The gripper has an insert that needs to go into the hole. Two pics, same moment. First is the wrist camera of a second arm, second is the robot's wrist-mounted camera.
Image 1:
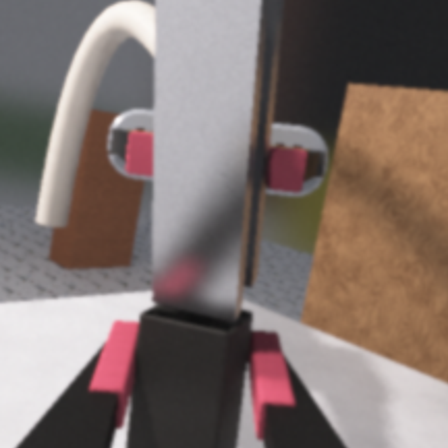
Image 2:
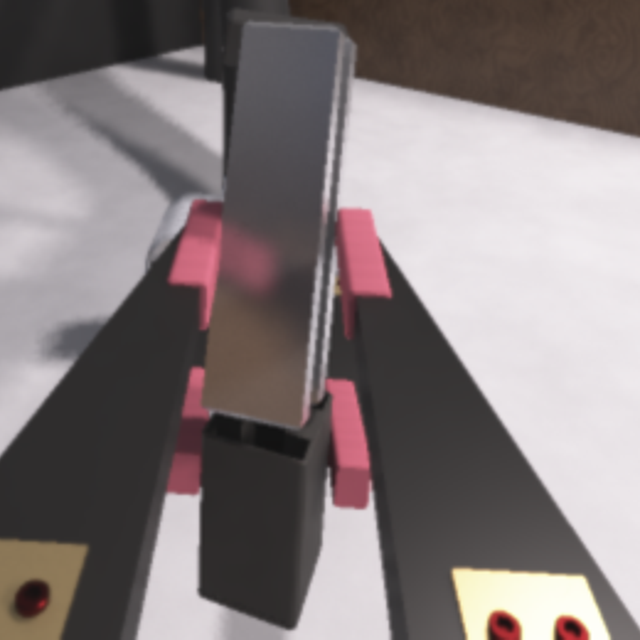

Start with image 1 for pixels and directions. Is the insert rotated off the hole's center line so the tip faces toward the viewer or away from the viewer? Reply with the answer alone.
away
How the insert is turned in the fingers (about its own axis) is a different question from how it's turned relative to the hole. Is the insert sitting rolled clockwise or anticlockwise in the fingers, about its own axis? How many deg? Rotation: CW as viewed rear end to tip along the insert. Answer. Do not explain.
clockwise, 15°
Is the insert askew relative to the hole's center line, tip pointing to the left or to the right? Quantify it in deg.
right, 3°
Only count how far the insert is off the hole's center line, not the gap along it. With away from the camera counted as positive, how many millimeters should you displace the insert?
-4 mm
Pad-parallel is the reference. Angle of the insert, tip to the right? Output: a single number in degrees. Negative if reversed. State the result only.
3
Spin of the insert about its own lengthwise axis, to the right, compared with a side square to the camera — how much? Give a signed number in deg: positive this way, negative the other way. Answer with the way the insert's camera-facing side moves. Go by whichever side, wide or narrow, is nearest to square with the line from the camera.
-17
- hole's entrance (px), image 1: (198, 312)
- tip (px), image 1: (206, 292)
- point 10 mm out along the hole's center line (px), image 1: (202, 281)
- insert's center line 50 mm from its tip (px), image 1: (214, 144)
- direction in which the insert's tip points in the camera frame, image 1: [-0.03, 0.90, 0.43]
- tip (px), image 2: (264, 404)
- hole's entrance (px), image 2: (270, 411)
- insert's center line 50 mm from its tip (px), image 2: (284, 211)
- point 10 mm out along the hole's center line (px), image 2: (271, 379)
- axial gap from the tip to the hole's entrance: 6 mm
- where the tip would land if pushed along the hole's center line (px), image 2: (263, 423)
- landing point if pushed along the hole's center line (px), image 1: (204, 309)
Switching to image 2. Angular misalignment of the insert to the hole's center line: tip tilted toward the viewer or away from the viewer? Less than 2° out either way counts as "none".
toward
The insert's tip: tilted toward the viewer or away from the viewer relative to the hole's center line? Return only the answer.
toward
